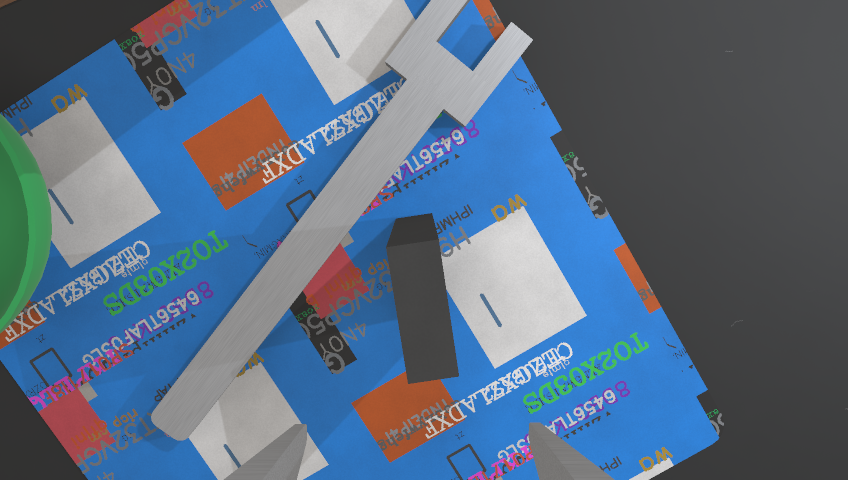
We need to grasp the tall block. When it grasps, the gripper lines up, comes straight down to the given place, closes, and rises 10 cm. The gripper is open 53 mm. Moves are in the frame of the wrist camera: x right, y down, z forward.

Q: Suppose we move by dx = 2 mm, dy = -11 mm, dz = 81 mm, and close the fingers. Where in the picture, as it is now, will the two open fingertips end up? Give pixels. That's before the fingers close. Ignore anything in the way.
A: (354, 333) and (497, 333)

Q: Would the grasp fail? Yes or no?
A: Yes
